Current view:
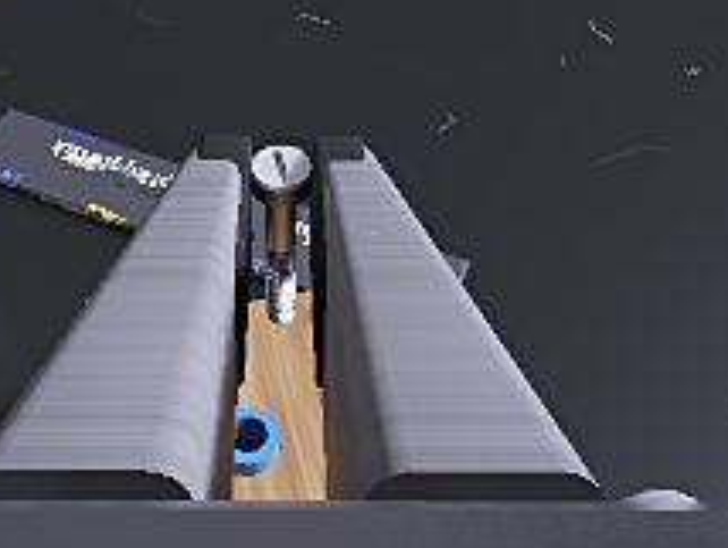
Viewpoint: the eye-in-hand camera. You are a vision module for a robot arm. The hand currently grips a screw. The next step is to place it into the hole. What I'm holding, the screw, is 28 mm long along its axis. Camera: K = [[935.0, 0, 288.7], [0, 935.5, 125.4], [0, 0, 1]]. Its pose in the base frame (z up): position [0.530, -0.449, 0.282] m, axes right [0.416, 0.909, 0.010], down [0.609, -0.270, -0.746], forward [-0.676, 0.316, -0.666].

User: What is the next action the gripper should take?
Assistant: Shift the screw 5 mm to the left and 10 mm toward the viewer. Then slide it straight in.

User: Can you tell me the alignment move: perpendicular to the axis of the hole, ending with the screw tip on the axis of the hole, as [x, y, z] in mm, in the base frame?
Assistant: [7.6, -8.2, 0.0]

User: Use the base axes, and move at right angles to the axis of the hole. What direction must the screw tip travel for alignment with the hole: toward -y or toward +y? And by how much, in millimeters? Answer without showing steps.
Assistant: 8 mm -y

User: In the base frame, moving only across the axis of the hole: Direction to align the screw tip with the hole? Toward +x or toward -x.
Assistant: +x

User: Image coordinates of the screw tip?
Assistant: (280, 313)

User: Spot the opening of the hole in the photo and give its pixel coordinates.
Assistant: (248, 434)

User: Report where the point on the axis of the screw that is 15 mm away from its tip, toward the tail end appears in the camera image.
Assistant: (280, 239)

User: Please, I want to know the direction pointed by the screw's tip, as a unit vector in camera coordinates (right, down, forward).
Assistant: [-0.01, 0.75, 0.67]

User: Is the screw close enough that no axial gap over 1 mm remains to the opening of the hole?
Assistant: no

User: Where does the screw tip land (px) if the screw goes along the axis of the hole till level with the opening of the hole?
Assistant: (280, 369)

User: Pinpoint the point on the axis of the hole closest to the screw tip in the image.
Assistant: (246, 379)

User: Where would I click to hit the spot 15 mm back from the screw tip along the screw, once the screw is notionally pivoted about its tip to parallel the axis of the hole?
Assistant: (280, 239)
